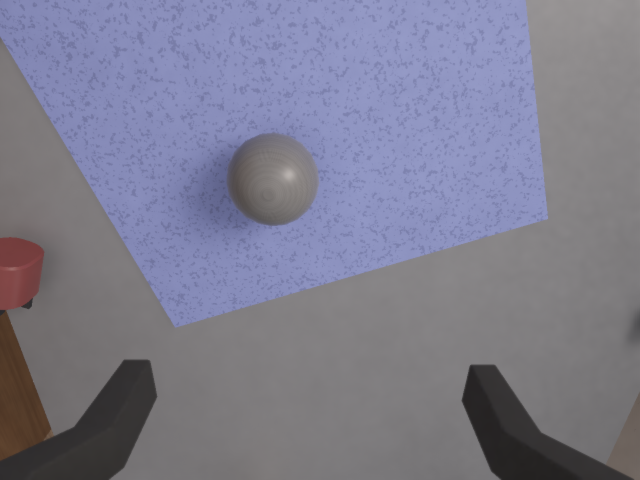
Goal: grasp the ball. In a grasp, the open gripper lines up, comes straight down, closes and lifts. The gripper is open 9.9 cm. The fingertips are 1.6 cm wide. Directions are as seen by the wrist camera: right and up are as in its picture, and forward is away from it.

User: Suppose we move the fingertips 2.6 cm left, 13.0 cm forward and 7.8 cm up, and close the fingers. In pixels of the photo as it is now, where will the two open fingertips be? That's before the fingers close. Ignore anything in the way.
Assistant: (196, 187) and (351, 190)

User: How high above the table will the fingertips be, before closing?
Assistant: 5.5 cm

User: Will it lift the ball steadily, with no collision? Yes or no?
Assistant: No

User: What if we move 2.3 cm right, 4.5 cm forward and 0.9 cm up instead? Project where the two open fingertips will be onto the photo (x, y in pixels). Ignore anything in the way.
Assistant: (251, 320) and (481, 324)

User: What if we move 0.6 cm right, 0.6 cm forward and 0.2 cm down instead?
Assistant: (179, 378) and (477, 382)
